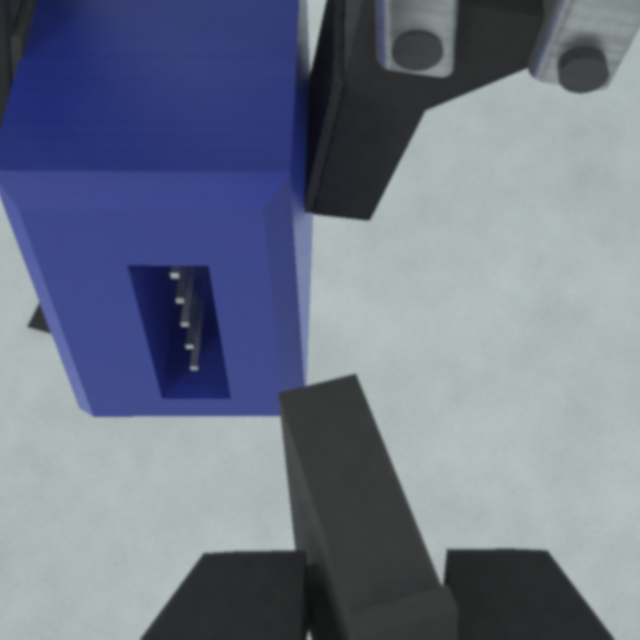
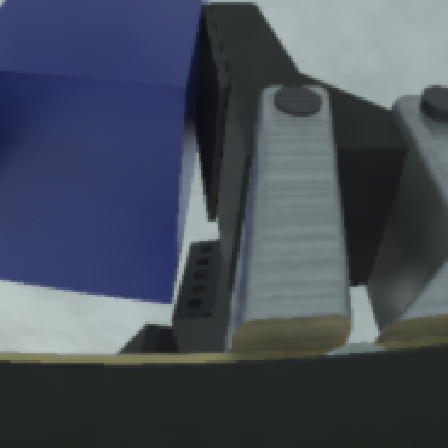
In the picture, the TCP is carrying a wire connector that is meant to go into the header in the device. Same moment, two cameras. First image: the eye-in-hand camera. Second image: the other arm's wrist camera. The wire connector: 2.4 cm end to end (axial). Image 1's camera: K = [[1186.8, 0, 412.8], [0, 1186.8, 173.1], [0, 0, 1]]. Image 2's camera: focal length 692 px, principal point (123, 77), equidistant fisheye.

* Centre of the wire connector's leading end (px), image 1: (323, 473)
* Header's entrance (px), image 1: (183, 337)
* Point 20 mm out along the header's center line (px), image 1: (160, 538)
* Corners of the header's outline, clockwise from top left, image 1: (127, 265), (208, 265), (231, 399), (161, 399)
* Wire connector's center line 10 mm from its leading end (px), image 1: (355, 566)
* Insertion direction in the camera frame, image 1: [-0.02, -0.77, 0.63]
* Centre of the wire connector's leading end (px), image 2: (200, 275)
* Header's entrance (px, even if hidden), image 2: (119, 196)
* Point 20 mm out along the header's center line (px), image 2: (119, 282)
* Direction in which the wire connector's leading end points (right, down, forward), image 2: [-0.24, -0.94, -0.23]
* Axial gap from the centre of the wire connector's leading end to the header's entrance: 14.6 mm
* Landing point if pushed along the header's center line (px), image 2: (207, 210)
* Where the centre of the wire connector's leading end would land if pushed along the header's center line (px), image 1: (327, 332)
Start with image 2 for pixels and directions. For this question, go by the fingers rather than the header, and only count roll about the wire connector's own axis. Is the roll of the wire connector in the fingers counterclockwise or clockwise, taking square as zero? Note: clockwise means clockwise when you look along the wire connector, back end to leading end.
Counterclockwise
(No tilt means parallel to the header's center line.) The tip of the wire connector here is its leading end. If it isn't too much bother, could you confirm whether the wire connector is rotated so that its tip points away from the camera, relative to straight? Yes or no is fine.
Yes
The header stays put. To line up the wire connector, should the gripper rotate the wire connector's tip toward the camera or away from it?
Rotate the tip 15.7° toward the camera.
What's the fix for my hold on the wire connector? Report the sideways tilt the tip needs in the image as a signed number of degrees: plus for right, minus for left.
15.3°
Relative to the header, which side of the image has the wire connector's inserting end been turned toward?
Left
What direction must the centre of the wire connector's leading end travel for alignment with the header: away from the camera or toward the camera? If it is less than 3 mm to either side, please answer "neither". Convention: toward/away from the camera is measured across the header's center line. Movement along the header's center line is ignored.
neither
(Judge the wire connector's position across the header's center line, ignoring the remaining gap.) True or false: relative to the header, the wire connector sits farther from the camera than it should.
False
